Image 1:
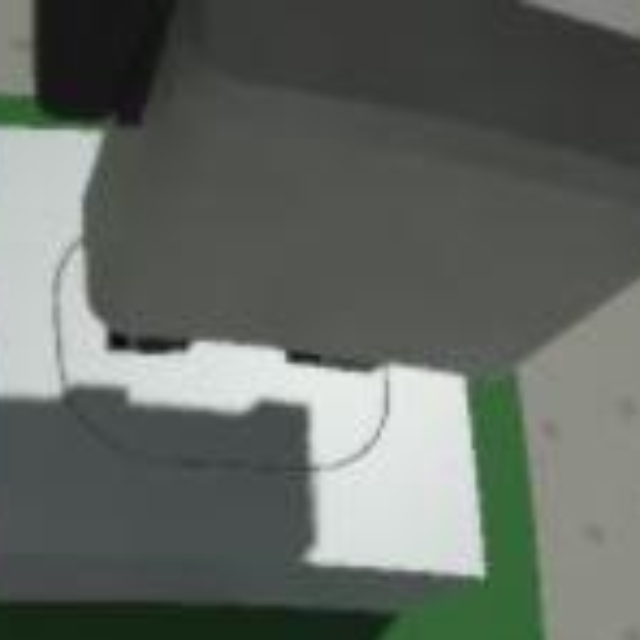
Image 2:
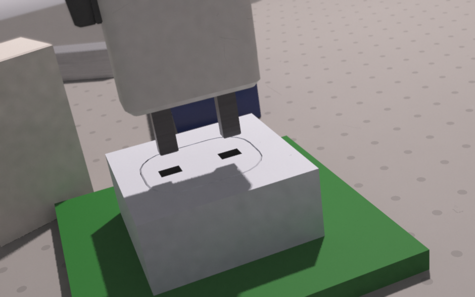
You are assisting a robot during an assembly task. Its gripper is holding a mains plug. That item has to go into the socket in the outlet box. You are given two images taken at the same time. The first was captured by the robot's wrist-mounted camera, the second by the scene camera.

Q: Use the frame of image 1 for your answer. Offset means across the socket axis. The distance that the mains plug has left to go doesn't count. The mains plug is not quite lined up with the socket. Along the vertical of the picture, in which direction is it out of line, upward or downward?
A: Downward

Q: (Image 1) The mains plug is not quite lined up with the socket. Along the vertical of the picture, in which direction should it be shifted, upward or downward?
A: Upward

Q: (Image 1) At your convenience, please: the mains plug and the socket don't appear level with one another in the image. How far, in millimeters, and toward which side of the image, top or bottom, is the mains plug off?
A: Toward the bottom, 4.8 mm
